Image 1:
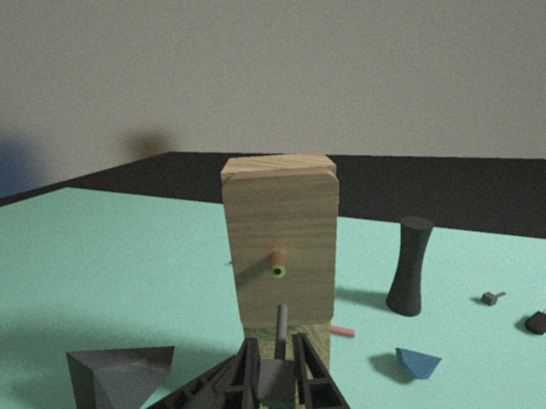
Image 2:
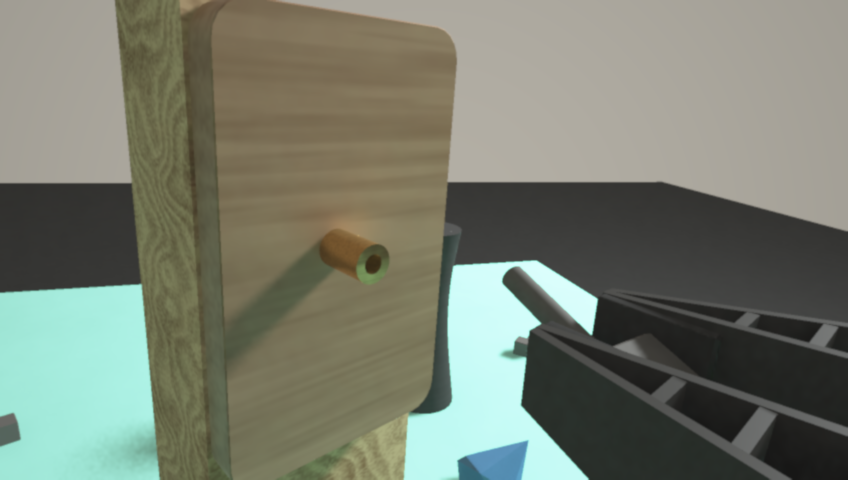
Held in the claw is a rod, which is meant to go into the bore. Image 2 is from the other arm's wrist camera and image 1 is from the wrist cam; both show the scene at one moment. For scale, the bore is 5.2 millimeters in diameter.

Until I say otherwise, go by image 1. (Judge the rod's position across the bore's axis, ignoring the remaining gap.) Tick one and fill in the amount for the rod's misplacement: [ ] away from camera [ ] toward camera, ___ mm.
Toward camera, 9.4 mm
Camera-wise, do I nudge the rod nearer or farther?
farther
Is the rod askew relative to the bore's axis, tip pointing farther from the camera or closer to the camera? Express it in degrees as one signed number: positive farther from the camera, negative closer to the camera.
-20
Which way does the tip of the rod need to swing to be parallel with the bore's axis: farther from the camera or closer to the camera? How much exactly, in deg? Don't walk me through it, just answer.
farther, 20°
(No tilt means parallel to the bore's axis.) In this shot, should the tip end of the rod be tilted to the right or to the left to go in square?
It should be tilted to the left.
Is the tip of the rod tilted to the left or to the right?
The tip is tilted to the right.
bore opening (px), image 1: (277, 271)
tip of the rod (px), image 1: (282, 306)
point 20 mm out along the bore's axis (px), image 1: (278, 293)
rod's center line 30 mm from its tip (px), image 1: (278, 380)
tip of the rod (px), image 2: (510, 274)
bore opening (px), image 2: (373, 264)
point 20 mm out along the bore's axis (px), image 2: (431, 290)
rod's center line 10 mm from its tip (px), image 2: (546, 309)
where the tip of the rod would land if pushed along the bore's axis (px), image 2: (379, 226)
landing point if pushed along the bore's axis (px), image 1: (278, 258)
